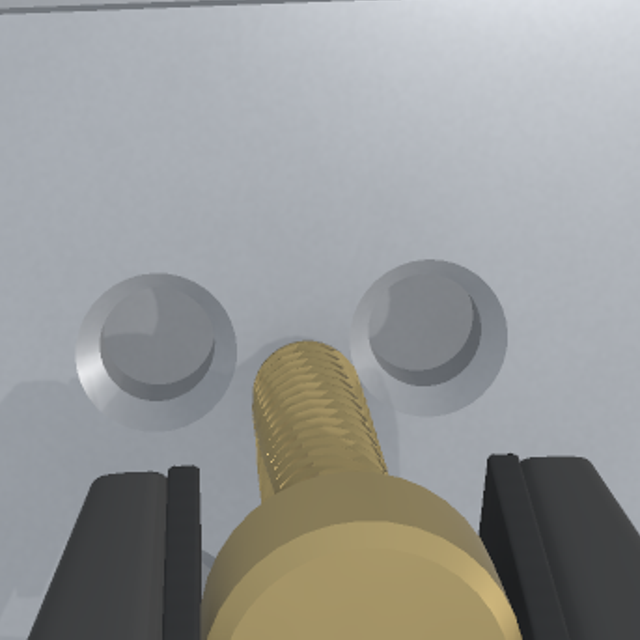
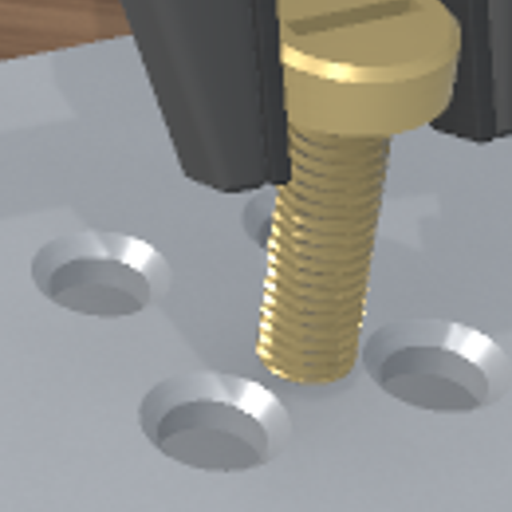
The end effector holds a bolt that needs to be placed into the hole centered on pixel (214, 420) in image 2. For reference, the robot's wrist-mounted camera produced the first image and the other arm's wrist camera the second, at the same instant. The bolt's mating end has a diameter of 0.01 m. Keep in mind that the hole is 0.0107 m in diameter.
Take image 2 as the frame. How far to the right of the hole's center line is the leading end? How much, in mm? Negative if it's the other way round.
7.8

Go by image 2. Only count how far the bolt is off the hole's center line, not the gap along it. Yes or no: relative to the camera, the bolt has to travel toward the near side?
Yes

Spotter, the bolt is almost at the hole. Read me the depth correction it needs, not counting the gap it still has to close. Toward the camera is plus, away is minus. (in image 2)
+9.4 mm

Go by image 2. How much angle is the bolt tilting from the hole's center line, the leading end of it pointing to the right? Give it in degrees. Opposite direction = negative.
1
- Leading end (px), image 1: (305, 391)
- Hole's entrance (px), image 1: (428, 338)
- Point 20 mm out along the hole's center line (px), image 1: (477, 440)
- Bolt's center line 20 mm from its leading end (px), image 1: (329, 510)
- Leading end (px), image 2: (305, 355)
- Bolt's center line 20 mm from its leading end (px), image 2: (329, 191)
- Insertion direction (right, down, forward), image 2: [0.00, 0.82, 0.58]
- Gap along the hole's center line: 2.3 mm
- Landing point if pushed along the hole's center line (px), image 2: (302, 373)
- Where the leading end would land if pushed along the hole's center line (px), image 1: (303, 381)
